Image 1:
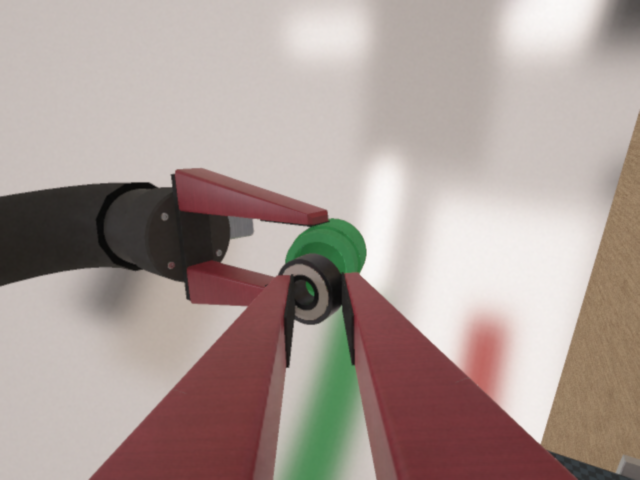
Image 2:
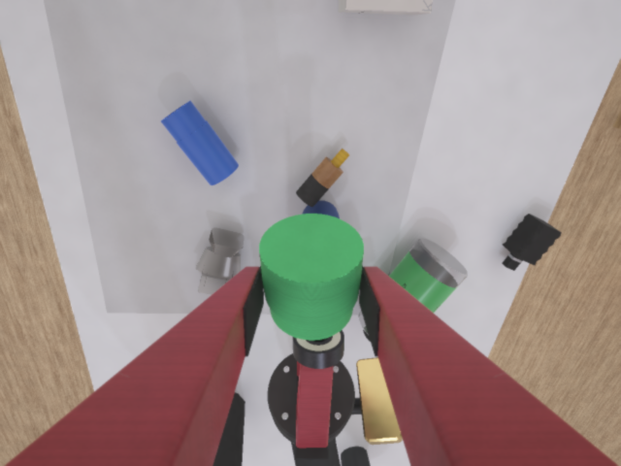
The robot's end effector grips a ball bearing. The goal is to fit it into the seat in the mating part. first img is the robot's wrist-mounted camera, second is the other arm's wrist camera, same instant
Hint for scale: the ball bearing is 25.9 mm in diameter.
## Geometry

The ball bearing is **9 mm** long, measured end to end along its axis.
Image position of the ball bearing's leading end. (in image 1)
(316, 285)
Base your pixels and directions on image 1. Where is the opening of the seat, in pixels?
(318, 268)
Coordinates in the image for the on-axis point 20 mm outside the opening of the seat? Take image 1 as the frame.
(307, 281)
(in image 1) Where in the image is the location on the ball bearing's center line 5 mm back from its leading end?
(309, 289)
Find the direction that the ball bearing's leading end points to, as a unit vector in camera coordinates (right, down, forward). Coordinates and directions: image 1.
[0.52, -0.20, 0.83]
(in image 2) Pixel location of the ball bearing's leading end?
(318, 335)
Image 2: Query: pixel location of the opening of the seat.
(311, 304)
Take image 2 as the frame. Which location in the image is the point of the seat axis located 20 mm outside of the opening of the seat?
(311, 333)
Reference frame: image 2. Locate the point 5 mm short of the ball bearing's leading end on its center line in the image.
(318, 344)
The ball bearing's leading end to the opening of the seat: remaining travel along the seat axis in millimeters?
33.3 mm
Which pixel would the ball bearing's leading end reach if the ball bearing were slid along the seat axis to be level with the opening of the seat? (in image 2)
(319, 290)
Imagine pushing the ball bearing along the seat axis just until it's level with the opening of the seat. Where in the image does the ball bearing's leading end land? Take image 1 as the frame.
(334, 262)
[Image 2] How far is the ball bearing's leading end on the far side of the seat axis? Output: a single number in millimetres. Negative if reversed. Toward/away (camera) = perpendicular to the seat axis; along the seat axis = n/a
7.8
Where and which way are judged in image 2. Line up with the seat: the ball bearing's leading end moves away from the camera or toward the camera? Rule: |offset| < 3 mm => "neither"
toward
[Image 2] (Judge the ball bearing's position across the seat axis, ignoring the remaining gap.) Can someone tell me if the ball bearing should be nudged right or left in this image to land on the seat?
It should be nudged left.
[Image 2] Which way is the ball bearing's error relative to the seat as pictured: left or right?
Right
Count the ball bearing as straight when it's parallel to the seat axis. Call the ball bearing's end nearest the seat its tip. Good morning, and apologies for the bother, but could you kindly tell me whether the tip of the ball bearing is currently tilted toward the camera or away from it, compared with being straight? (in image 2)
Away
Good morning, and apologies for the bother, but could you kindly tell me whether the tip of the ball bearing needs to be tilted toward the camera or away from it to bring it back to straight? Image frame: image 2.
Toward
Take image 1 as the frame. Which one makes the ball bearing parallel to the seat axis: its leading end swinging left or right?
left
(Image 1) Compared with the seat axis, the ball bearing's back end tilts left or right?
left
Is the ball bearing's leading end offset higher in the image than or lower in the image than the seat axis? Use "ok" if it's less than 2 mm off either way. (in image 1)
higher
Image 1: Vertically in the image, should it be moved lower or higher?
Lower
